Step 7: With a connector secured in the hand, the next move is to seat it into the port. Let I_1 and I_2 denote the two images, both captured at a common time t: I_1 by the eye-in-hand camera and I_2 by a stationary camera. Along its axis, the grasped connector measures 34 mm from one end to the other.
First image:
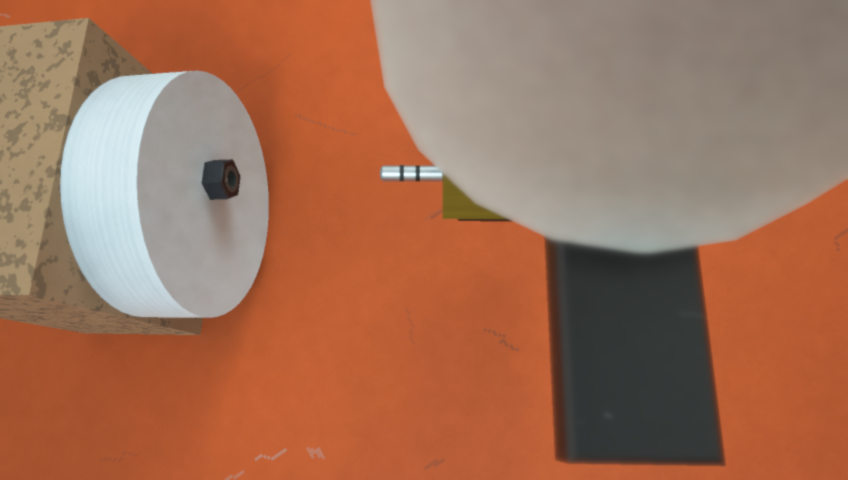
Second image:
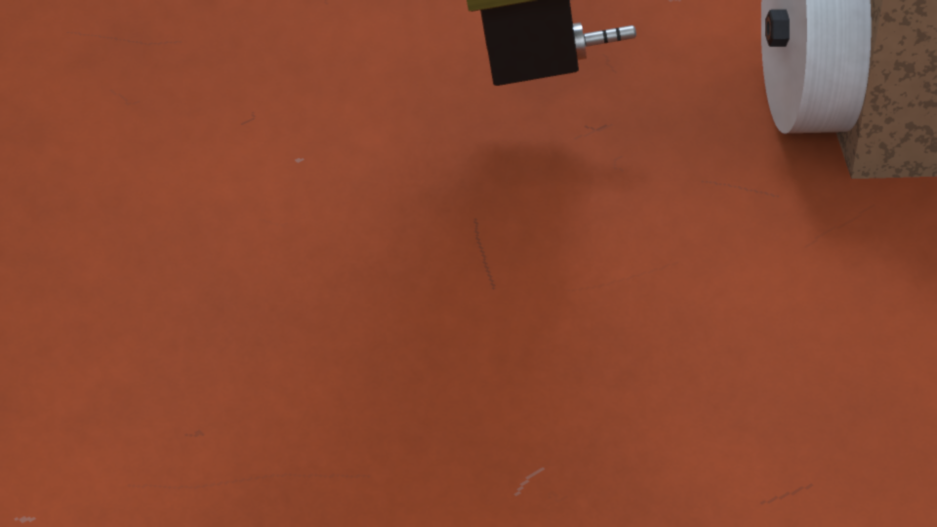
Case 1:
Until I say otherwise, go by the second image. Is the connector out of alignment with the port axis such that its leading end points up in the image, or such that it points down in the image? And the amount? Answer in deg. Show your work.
Leading end at (635, 31)
10 mm back along its center line: (598, 37)
If it were straight, that would be at (597, 32)
The difference has a component of 5.6 px down in the image
At about 3.81 px/mm, that's 5.6 / 3.81 = 1.5 mm
Its back end leans asin(1.5 / 10) = 9° that way, so its leading end points up in the image
Answer: Up, 9 degrees
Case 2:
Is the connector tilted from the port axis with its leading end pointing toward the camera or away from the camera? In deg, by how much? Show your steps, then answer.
Leading end at (635, 31)
10 mm back along its center line: (598, 37)
If it were straight, that would be at (597, 32)
The difference has a component of 0.4 px away from the camera
At about 0.5 px/mm, that's 0.4 / 0.5 = 0.8 mm
Its back end leans asin(0.8 / 10) = 5° that way, so its leading end points toward the camera
Answer: Toward, 5 degrees
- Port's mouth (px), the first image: (231, 179)
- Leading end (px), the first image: (380, 173)
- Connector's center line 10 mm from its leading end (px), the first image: (426, 173)
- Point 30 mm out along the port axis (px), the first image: (356, 174)
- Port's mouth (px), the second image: (768, 28)
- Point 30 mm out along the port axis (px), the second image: (656, 31)
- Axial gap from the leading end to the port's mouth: 35.6 mm
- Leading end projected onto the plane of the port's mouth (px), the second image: (768, 28)
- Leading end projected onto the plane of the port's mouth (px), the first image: (231, 178)
